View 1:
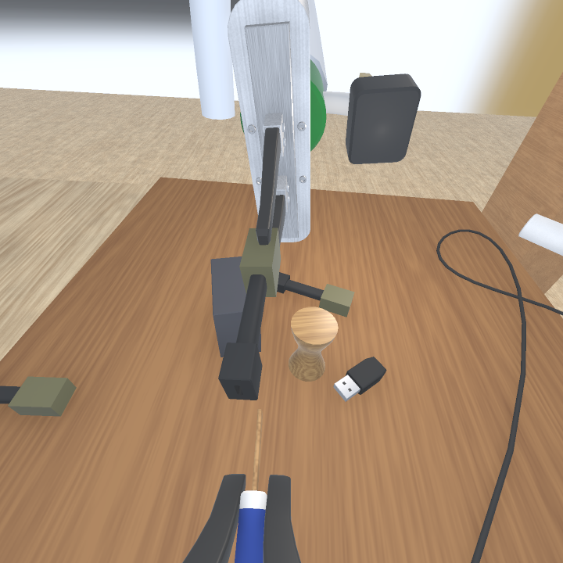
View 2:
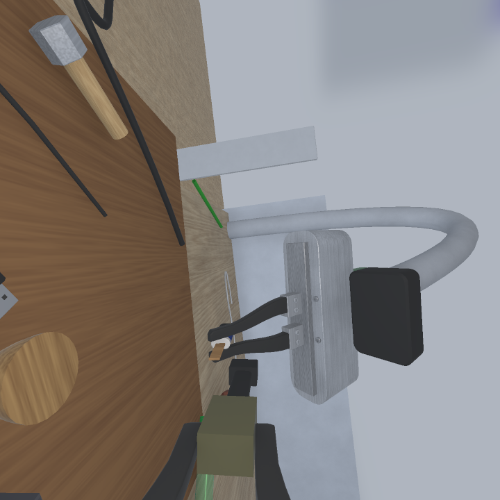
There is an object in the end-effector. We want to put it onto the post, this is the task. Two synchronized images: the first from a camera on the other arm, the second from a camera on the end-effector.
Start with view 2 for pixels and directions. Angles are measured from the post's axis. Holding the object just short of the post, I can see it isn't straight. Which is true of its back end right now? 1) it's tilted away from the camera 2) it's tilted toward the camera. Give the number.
2
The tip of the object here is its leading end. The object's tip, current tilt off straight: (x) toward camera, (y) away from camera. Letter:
y
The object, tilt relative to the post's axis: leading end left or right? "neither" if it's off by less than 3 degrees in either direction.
neither
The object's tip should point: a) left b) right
a
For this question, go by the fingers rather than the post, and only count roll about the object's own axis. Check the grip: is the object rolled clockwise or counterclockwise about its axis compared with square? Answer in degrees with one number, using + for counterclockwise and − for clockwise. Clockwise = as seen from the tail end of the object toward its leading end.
0
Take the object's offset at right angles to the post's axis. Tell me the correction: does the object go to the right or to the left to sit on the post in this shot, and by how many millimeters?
To the left, 18.2 millimeters
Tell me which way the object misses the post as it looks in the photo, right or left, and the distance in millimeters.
Right, 18.2 millimeters
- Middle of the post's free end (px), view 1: (260, 412)
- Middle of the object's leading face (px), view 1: (238, 390)
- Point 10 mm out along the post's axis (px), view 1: (262, 383)
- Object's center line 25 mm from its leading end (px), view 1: (251, 321)
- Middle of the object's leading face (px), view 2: (244, 367)
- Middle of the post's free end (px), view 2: (214, 359)
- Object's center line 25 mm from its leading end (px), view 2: (240, 388)
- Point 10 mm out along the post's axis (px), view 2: (210, 367)
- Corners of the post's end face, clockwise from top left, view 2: (208, 358), (219, 357), (219, 360), (208, 360)
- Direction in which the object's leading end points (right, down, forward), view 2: [0.07, 0.04, 1.00]
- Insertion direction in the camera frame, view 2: [0.05, -0.02, 1.00]
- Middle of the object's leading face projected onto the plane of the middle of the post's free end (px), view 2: (244, 367)
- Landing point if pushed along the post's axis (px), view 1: (238, 392)
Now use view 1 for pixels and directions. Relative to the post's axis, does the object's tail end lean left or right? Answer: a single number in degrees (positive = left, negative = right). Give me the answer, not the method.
-4
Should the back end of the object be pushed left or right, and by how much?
Left, 4°
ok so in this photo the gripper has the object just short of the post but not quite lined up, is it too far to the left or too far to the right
too far to the left
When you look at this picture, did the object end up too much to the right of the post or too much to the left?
left
